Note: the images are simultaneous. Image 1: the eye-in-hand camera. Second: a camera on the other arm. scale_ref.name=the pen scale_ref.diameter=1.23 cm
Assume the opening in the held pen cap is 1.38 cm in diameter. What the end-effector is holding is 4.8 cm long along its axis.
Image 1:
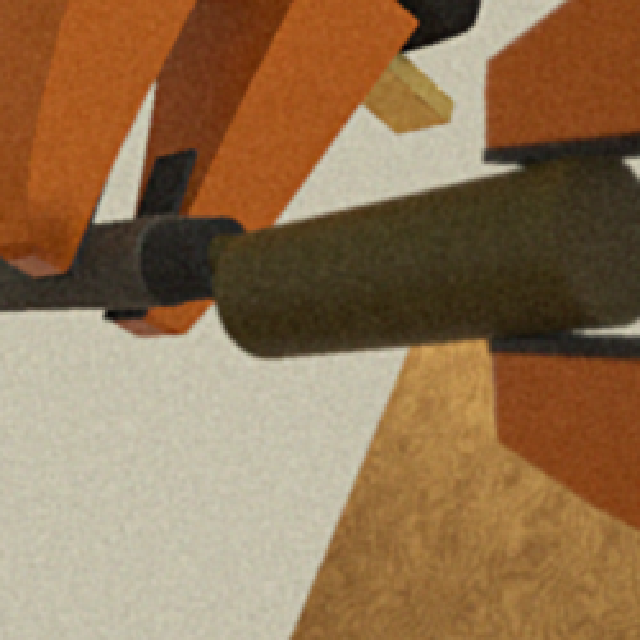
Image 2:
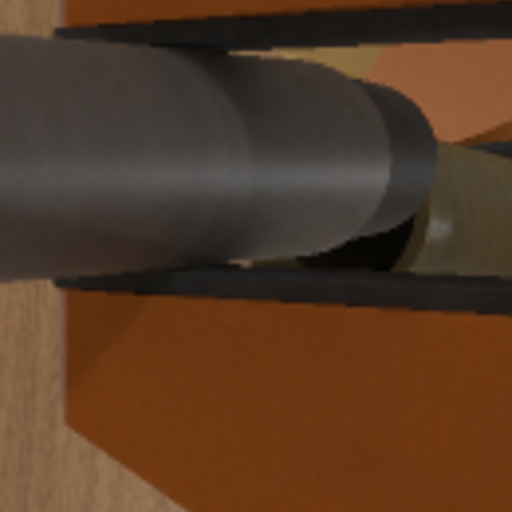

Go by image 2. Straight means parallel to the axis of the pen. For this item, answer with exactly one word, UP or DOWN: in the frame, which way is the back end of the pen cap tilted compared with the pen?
DOWN
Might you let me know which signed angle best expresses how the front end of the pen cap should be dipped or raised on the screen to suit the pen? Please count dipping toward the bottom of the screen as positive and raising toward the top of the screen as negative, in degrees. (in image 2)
+6.0°
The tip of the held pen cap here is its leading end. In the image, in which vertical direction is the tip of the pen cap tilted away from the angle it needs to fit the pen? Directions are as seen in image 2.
Up
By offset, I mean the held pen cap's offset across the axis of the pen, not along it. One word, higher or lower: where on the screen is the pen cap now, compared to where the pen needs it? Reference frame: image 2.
lower
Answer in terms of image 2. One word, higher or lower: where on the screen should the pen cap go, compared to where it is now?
higher
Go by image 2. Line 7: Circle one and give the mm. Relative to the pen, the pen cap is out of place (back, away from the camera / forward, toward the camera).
Back, away from the camera, 8.4 mm
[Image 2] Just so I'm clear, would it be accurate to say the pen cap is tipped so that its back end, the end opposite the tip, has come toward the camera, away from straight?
Yes
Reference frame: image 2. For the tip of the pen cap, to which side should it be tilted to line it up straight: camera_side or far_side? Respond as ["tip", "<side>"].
["tip", "camera_side"]
